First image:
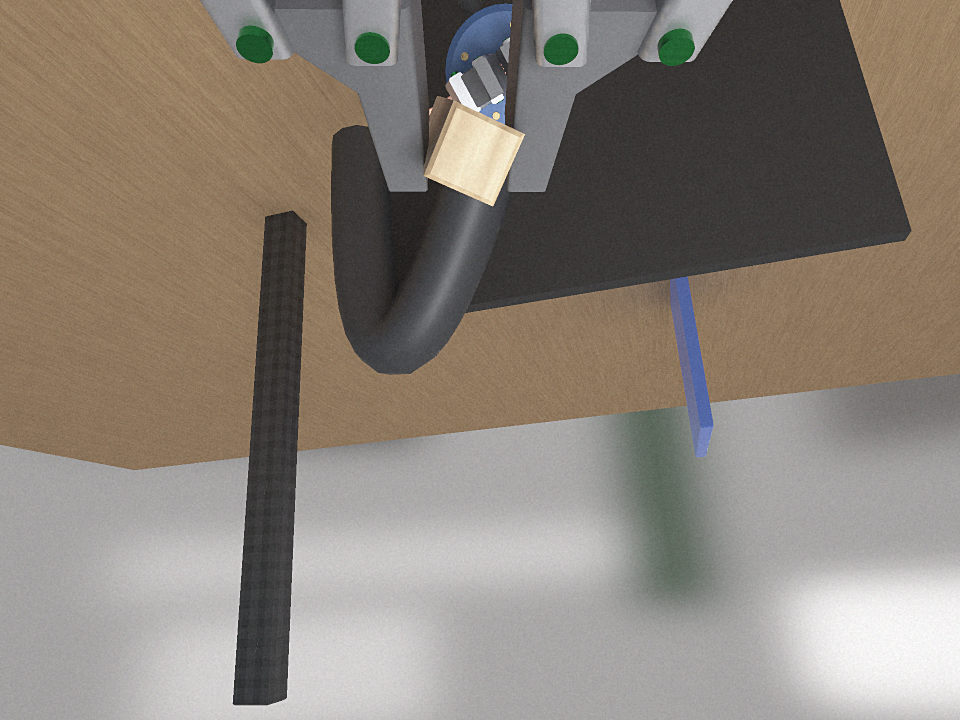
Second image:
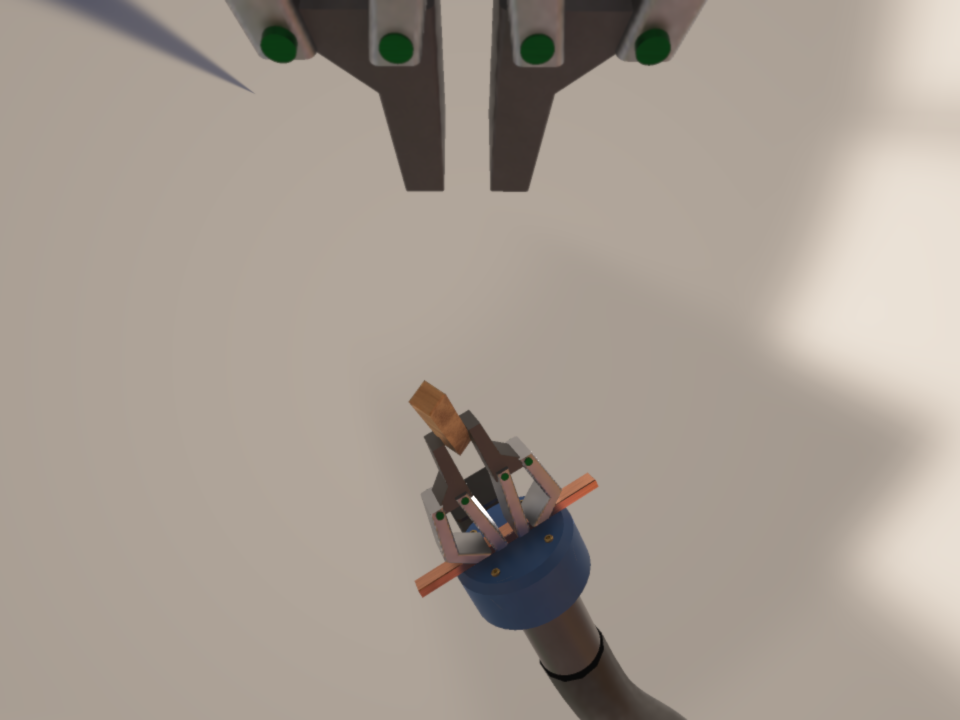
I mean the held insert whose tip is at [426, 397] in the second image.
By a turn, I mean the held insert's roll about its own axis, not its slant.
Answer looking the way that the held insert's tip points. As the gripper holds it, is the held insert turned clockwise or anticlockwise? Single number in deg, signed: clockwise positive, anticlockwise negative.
+24
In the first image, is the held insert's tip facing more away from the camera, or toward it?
away
